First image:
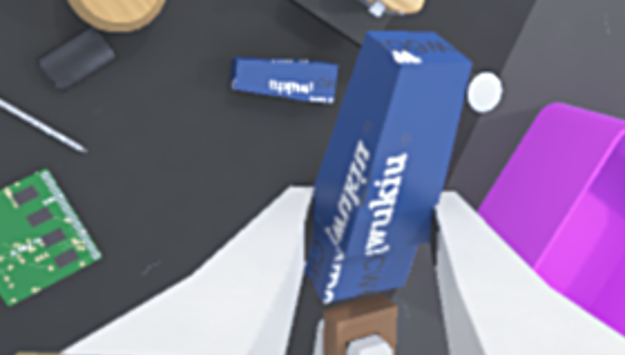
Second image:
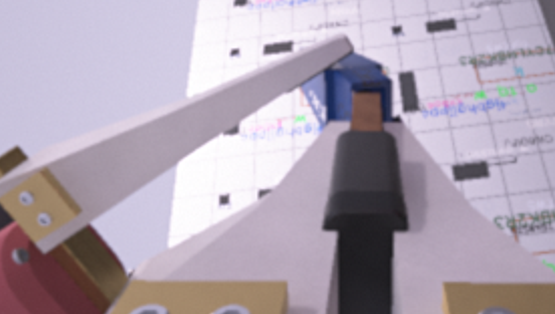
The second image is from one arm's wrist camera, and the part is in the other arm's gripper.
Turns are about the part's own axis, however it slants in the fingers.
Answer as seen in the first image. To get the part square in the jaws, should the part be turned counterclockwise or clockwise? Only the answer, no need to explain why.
Clockwise

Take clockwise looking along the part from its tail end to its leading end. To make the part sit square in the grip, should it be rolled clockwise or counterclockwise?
Clockwise
